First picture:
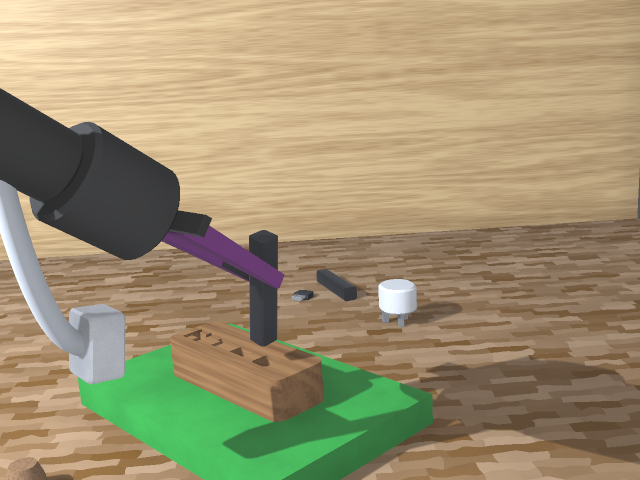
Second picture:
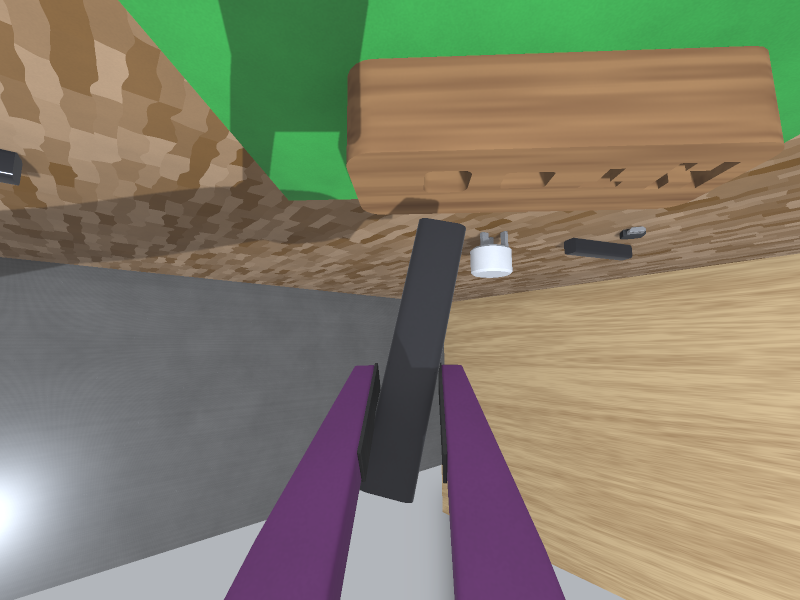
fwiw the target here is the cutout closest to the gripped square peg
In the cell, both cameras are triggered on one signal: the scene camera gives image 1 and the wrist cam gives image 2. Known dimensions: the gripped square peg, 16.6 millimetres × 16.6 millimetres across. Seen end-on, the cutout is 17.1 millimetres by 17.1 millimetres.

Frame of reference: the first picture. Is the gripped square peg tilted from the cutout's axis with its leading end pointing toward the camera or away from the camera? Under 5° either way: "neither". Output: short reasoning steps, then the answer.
If it were straight, the gripped square peg would be seen about 69° from end-on
It's seen about 55° from end-on
Its tail end leans 69 - 55 = 14° toward the camera, so its leading end points away from the camera
So: away
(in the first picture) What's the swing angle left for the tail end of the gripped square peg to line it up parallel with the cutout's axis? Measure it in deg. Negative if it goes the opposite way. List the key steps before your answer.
Leading end at (263, 338)
50 mm back along its center line: (263, 281)
If it were straight, that would be at (258, 275)
The difference has a component of 4.5 px right
At about 1.37 px/mm, that's 4.5 / 1.37 = 3.3 mm
Its tail end leans asin(3.3 / 50) = 4° that way, so its leading end points left
So: +4
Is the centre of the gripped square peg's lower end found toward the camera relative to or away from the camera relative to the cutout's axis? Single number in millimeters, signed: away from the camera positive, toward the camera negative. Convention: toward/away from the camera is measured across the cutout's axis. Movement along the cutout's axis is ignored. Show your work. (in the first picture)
The first picture: leading end at (263, 338), cutout at (265, 360)
The second picture: leading end at (441, 231), cutout at (446, 182)
Let g be the gap along the axis, d the offset away from the first picture's camera, and s the offset to the right in the first picture
s ≈ -0.4 mm
In the first picture it looks 16.7 mm out along the axis: 0.92 g + 0.39 d = 16.7
In the second picture it looks -2.3 mm across the axis (right is positive): 0.71 d - 0.7 s = -2.3
Solving: g = 19.7 mm, d = -3.6 mm
So: -3.6
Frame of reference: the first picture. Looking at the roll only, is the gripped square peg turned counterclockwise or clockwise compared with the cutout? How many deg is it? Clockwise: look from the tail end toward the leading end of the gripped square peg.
3° counterclockwise
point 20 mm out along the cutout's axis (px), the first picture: (263, 336)
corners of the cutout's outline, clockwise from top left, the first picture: (250, 361), (267, 354), (281, 360), (264, 367)
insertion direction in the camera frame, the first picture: [0.06, 0.97, 0.24]
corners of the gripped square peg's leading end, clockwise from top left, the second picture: (418, 216), (467, 224), (462, 244), (419, 236)
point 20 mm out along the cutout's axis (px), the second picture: (448, 234)
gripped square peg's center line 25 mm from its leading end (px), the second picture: (427, 297)
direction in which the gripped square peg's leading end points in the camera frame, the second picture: [0.22, -0.95, 0.22]
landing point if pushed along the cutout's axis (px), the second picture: (440, 179)
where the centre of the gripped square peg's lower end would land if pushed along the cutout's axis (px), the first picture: (265, 362)
